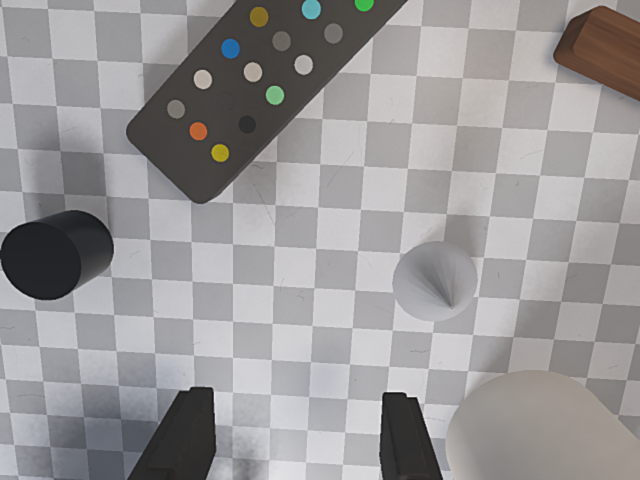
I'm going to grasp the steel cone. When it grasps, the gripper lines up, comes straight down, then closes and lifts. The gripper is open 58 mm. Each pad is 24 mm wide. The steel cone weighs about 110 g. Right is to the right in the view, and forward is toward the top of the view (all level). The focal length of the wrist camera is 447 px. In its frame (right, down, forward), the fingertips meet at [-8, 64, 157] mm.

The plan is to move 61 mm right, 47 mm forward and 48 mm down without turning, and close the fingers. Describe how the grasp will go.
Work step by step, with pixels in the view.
Open fingertips: [380, 255] and [516, 258]
Their height above the table: 17 mm
Way in: clear.
The fingers overlap it by 7 mm from their tips.
They meet a corner or a slope.
That's too steep for friction to hold.
Answer: It slips out of the fingers as they lift.
